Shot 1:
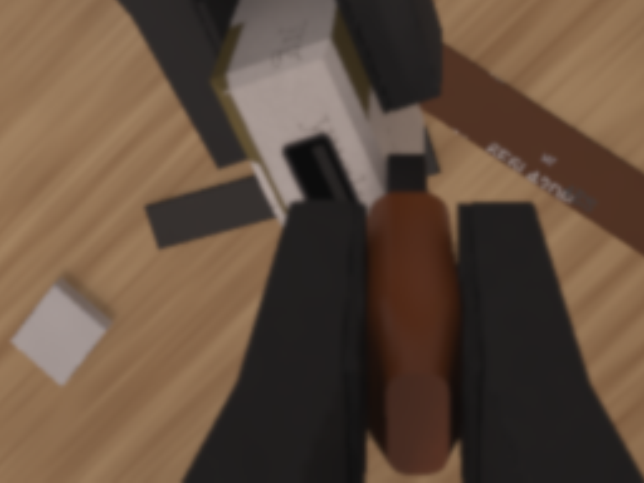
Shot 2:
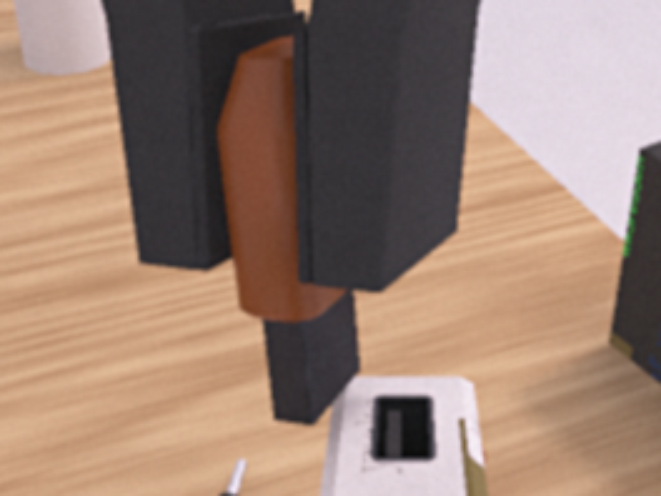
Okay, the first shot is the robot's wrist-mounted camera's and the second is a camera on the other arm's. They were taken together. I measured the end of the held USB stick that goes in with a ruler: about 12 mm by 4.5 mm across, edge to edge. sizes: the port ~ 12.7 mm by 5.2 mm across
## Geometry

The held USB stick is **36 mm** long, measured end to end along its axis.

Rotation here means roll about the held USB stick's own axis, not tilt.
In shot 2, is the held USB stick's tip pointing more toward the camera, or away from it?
Away
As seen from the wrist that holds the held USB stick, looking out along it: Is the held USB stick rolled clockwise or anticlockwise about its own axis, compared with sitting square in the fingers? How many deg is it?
0.0°
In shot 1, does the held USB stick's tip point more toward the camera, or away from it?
Away
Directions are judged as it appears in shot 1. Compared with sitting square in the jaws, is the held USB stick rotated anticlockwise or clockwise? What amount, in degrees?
0.0°
